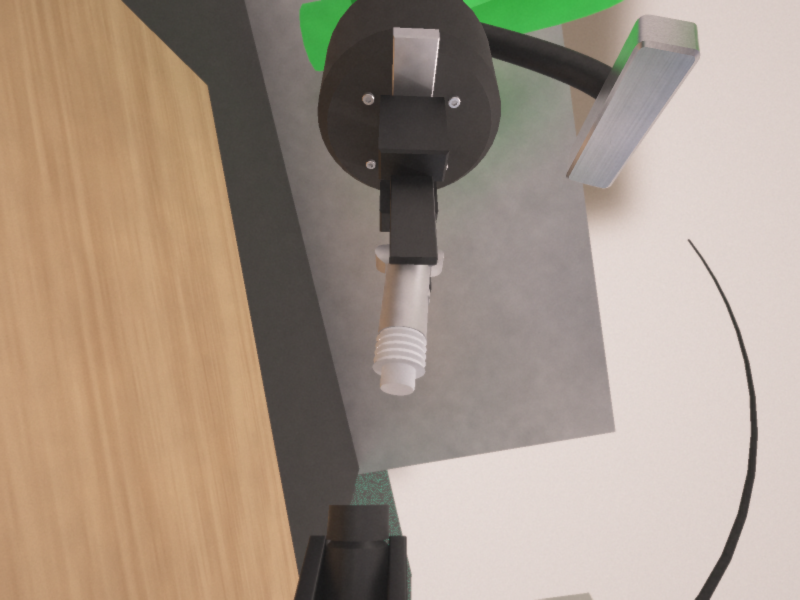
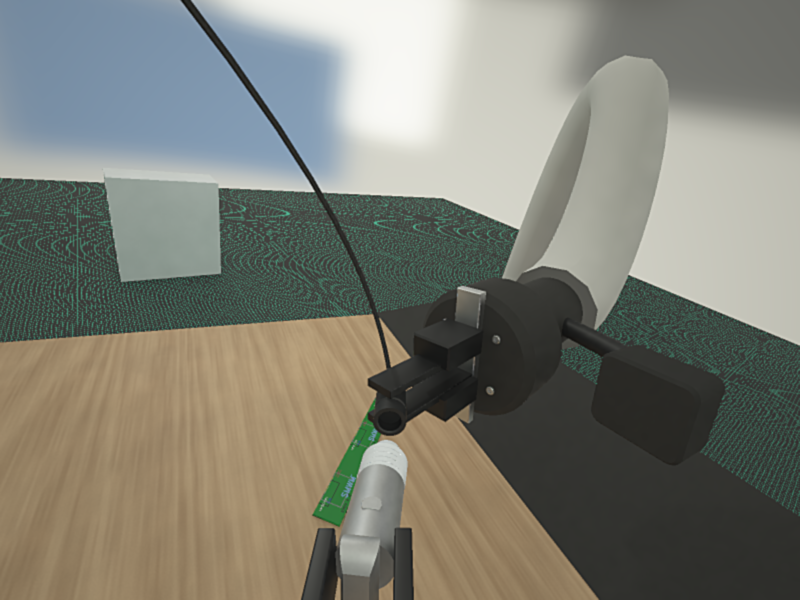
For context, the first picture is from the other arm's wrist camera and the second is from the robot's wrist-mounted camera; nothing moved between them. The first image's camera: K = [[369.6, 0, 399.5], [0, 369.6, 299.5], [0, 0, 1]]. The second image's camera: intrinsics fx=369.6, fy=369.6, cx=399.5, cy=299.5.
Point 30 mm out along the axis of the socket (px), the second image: (387, 472)
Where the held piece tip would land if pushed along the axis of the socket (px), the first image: (396, 505)
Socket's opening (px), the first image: (359, 505)
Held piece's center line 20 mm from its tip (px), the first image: (402, 330)
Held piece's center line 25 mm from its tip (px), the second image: (376, 504)
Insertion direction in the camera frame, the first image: [0.00, 0.87, -0.49]
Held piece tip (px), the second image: (387, 451)
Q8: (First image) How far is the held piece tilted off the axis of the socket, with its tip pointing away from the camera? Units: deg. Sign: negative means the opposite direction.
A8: -5
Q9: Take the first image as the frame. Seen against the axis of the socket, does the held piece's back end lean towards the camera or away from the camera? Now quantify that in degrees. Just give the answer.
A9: 5° away
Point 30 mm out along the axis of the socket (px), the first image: (364, 388)
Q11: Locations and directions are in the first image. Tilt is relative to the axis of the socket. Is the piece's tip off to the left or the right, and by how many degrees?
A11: The left, 5°
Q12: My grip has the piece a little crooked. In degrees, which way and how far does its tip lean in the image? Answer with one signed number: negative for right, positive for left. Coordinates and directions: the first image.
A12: 5°
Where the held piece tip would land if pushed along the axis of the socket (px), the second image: (389, 404)
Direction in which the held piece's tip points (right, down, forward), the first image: [-0.09, 0.82, -0.56]
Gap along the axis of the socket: 29.8 mm
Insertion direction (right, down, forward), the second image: [0.01, -0.32, 0.95]
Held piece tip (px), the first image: (397, 389)
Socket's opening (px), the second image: (389, 422)
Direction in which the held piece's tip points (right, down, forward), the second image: [0.09, -0.23, 0.97]
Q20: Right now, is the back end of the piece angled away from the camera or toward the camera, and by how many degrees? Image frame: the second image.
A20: Toward the camera, 5 degrees
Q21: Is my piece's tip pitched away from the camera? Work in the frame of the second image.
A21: Yes.
